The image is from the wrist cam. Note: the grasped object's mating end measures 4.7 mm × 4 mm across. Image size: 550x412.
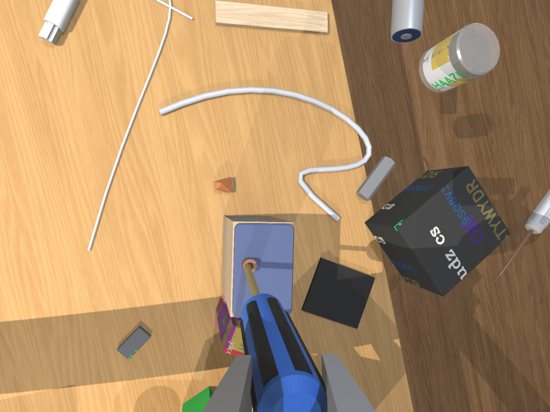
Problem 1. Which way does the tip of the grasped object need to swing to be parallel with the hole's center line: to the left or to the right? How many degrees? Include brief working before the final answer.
Tip at [246, 266]
50 mm back along its center line: [254, 288]
If it were straight, that would be at [259, 283]
The difference has a component of 5.1 px to the left
At about 1.7 px/mm, that's 5.1 / 1.7 = 3.0 mm
Its back end leans asin(3.0 / 50) = 3° that way, so its tip points to the right
Final answer: Left, 3°
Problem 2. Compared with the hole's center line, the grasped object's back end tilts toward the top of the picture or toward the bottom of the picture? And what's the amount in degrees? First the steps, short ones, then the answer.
Tip at [246, 266]
50 mm back along its center line: [254, 288]
If it were straight, that would be at [259, 283]
The difference has a component of 4.9 px toward the bottom of the picture
At about 1.71 px/mm, that's 4.9 / 1.71 = 2.9 mm
Its back end leans asin(2.9 / 50) = 3° that way, so its tip points toward the top of the picture
Final answer: Down, 3°
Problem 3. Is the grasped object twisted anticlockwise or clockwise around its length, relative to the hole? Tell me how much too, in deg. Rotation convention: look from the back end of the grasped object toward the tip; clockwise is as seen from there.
Can't tell exactly from this view: somewhere between 16° clockwise and 21° anticlockwise. I'd look again from closer, or from another side.
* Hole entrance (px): [249, 266]
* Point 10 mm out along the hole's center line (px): [252, 268]
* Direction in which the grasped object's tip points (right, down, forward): [-0.16, -0.07, 0.98]
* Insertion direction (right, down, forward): [-0.22, -0.01, 0.98]
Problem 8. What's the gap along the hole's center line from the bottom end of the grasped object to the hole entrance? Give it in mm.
Can't tell exactly from nearly end-on: about 0 to 10 mm. A side view would settle it.
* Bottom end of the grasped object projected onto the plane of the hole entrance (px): [246, 266]
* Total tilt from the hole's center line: 5°
